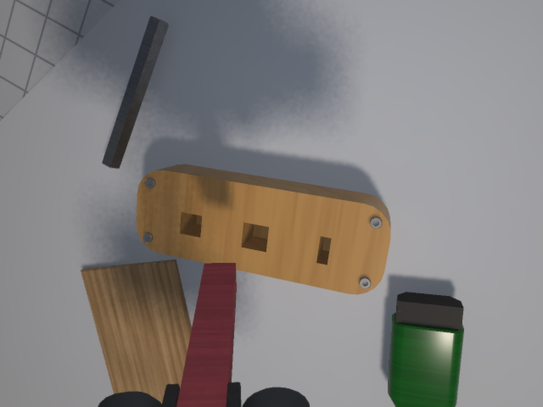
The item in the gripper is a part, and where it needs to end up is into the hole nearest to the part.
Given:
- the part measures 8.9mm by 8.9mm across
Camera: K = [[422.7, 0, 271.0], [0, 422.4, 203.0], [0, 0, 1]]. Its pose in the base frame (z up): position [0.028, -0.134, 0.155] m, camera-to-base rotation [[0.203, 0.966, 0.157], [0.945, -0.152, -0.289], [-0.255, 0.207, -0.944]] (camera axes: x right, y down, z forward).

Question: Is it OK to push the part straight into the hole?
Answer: No. Swing the part's rear end 17° to the left and 11° toward the top of the picture, pivoting on its tip. Twist it 5° clockwise, as seen from its rear end. Move the part 0.7 mm to the right and 2.5 mm toward the top of the picture. Then slide it straight in.
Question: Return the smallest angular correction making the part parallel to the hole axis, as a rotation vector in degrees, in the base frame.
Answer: [14, -15, 0]
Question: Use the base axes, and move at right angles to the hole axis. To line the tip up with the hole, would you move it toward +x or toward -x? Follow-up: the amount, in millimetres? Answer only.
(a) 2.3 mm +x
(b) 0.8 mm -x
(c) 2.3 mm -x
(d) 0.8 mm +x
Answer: c
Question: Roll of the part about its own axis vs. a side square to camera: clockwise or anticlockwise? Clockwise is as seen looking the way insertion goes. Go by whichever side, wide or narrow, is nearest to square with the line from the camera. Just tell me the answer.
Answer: anticlockwise
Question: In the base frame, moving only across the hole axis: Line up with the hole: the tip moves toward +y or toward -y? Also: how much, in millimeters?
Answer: 1.3 mm +y
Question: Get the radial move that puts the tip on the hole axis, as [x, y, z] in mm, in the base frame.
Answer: [-2.3, 1.3, 0.0]
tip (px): (220, 276)
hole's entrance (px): (254, 237)
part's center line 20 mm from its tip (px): (215, 322)
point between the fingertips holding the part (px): (205, 405)
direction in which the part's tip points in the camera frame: [-0.04, -0.40, 0.91]
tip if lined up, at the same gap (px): (222, 268)
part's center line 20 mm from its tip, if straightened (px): (190, 306)
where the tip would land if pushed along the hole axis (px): (252, 243)
